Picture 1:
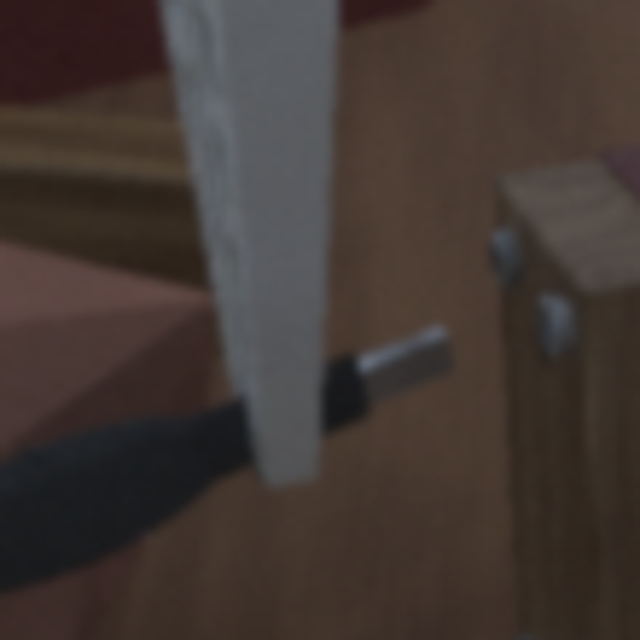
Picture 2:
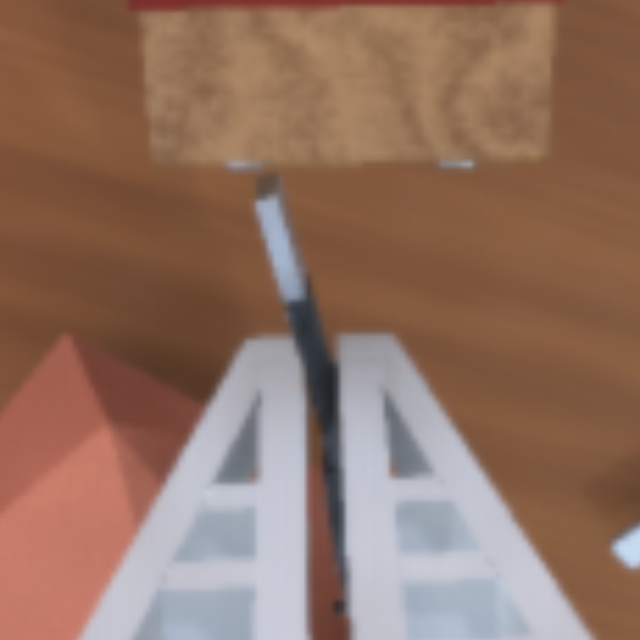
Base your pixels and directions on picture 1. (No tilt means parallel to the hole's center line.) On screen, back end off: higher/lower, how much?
Lower, 11°

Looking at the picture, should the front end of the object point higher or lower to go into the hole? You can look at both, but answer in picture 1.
lower

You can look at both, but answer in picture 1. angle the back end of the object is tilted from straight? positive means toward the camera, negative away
+7°

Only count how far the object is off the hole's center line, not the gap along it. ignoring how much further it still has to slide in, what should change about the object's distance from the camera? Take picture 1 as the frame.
make it closer
